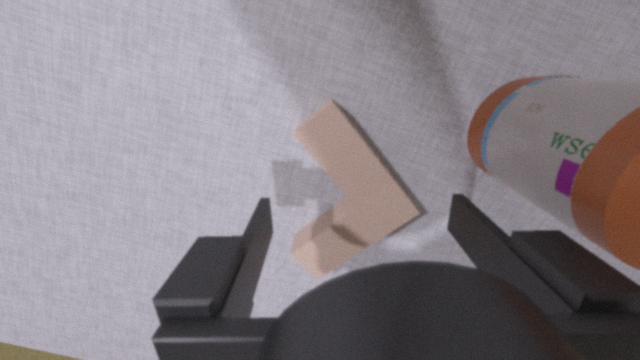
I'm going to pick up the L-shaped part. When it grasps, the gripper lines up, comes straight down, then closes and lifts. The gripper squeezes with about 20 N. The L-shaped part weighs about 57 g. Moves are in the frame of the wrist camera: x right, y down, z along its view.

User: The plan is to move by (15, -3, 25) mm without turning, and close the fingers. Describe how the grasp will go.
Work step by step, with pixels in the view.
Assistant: Open fingertips: (306, 203) and (454, 200)
Their height above the table: 17 mm
Way in: clear.
The fingers overlap it by 4 mm from their tips.
Width at the pads: 43 mm
Once gripped, the pads press on it about 20° from head-on.
Weight: about 57 g
Center of mass: (348, 196), 15 mm horizontally from the middle of where it's gripped
The pads can hold that.
Answer: It's held firmly, and lifts cleanly.

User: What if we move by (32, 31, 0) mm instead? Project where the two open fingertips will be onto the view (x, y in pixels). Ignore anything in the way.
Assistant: (340, 281) and (518, 278)

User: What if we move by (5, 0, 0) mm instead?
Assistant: (282, 214) and (458, 210)
